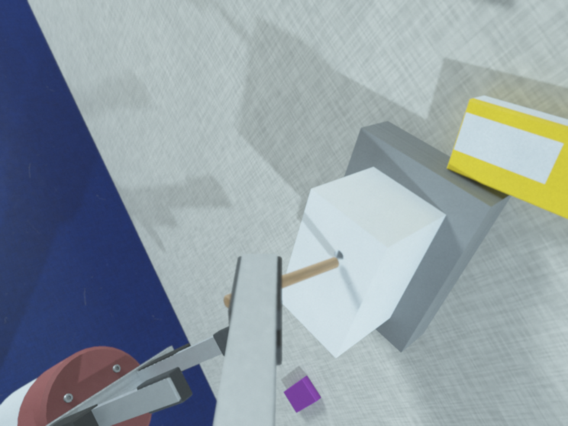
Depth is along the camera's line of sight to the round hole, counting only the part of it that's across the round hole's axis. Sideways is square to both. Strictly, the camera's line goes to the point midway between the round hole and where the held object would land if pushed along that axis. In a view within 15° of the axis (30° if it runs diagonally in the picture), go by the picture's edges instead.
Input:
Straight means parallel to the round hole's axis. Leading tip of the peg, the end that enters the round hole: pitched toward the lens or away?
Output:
Away

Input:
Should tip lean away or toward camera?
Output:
toward

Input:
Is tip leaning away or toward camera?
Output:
away

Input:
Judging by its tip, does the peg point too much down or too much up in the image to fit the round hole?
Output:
down

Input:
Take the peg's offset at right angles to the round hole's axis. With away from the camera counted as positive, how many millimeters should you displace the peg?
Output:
-1 mm

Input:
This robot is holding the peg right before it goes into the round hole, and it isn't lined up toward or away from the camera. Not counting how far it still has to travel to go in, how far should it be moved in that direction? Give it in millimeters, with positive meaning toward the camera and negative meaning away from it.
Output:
+1 mm

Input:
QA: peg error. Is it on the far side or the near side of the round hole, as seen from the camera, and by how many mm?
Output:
Far side, 1 mm

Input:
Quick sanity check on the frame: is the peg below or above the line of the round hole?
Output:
Below
